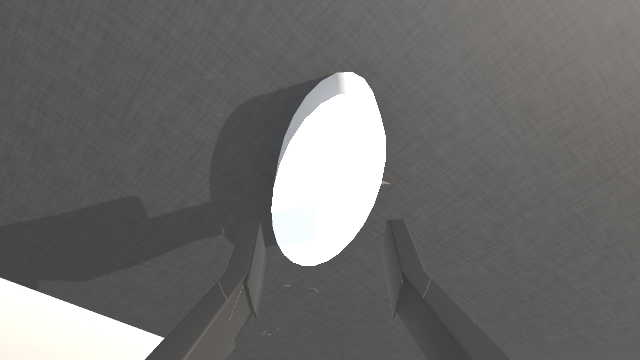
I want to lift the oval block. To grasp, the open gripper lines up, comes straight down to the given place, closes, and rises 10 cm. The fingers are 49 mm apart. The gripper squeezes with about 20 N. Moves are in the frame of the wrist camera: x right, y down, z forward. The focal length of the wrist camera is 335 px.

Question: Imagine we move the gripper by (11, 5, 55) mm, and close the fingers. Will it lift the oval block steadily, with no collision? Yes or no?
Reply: No
